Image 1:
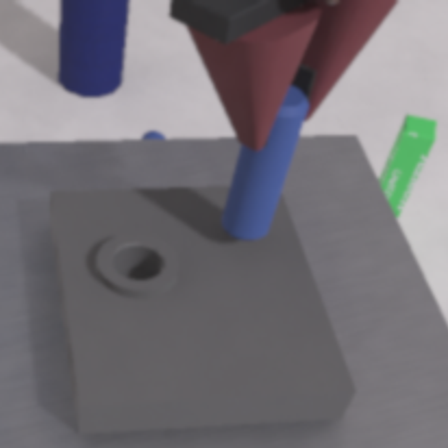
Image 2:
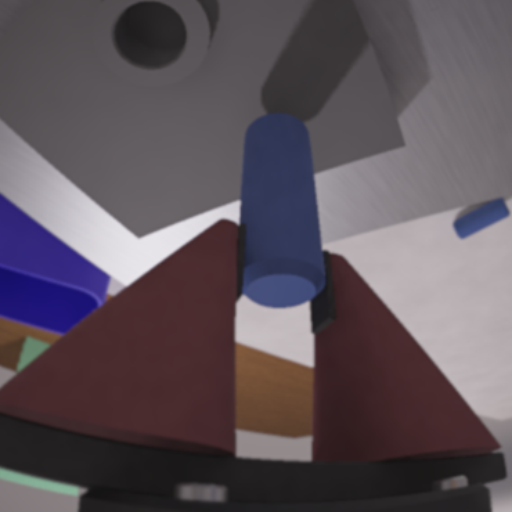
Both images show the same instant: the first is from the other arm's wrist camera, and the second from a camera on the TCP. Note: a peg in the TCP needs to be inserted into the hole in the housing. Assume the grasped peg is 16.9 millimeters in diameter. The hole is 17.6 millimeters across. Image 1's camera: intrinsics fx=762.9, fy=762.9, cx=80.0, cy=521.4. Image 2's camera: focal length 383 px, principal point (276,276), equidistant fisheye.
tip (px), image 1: (243,228)
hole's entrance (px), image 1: (138,261)
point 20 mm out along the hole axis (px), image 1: (145,211)
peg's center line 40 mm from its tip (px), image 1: (276,118)
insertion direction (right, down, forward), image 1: [-0.05, 0.51, 0.86]
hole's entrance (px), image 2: (149,35)
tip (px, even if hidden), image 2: (276,135)
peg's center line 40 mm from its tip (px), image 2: (280,260)
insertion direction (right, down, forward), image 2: [0.01, -0.84, 0.54]
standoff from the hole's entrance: 1.7 mm
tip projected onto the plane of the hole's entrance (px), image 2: (277,131)
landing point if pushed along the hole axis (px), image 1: (242,232)
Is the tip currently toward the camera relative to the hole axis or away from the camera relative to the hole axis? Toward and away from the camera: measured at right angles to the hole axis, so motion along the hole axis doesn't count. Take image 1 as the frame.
away
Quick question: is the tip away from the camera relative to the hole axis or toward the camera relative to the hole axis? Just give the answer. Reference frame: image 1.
away
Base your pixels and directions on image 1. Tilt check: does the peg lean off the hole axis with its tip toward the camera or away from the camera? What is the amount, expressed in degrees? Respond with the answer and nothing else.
toward, 2°
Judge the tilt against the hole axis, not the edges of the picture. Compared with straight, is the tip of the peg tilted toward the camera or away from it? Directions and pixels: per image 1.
The tip is tilted 2° toward the camera.
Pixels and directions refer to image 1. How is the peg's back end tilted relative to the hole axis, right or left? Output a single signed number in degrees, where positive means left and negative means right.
-1
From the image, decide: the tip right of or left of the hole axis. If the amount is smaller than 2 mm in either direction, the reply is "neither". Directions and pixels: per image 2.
right
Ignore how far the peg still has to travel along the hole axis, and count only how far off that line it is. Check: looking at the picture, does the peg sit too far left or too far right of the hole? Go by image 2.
Too far right
